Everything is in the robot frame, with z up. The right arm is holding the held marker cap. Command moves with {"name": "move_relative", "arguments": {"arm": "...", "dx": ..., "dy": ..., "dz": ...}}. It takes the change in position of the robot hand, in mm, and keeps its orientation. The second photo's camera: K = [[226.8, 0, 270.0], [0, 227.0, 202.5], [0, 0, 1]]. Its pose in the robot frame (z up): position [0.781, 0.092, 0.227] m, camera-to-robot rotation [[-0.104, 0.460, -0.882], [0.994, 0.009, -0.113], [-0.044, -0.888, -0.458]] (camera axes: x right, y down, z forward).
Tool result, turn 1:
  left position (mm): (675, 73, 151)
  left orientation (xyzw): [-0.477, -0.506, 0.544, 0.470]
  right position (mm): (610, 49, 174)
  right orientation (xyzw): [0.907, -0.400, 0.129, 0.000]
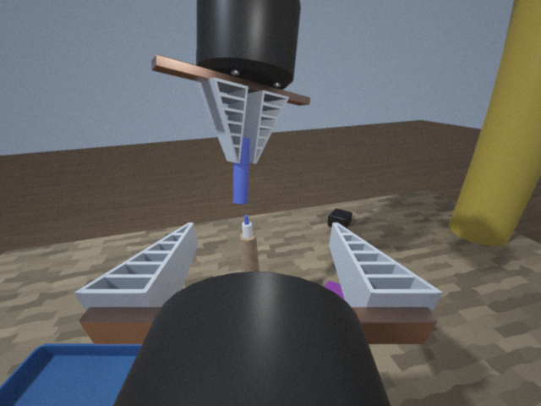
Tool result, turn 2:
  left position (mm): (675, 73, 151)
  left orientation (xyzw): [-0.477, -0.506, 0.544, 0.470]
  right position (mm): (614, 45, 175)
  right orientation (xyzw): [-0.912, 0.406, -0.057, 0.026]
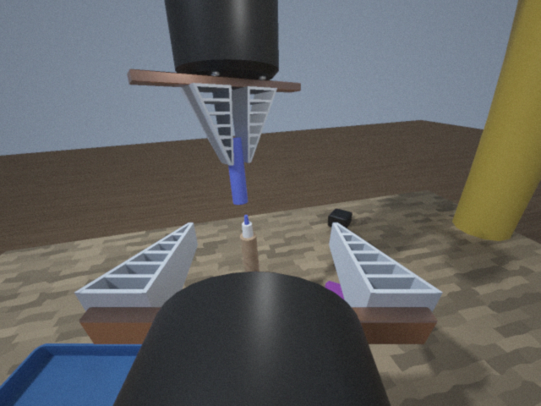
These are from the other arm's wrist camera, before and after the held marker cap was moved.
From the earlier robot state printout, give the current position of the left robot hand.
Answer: (675, 73, 151)
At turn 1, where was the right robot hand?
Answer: (610, 49, 174)
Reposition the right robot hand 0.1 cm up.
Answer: {"name": "move_relative", "arguments": {"arm": "right", "dx": 0, "dy": 0, "dz": 1}}
